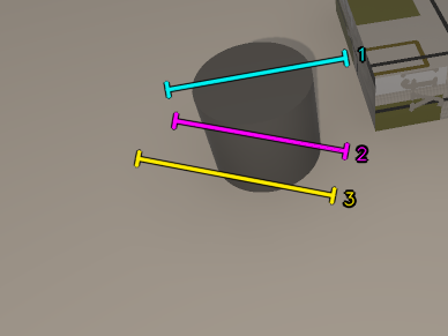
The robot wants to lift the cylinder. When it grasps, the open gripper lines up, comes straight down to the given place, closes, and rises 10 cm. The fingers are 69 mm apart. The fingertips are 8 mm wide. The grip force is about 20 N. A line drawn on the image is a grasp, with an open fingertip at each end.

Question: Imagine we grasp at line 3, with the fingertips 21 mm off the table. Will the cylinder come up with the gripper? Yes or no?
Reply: No
